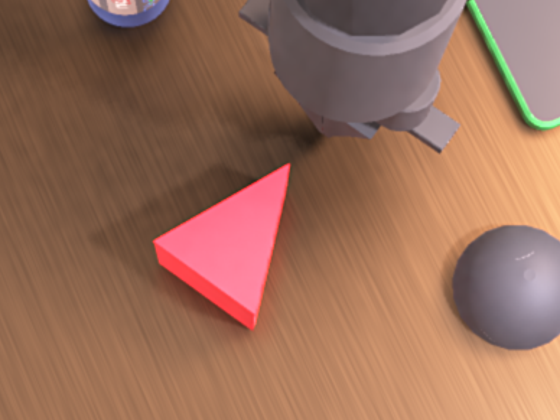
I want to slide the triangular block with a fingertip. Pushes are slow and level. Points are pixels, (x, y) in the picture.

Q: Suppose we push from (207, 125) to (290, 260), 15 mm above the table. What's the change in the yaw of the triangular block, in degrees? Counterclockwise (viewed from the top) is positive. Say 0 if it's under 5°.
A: -65
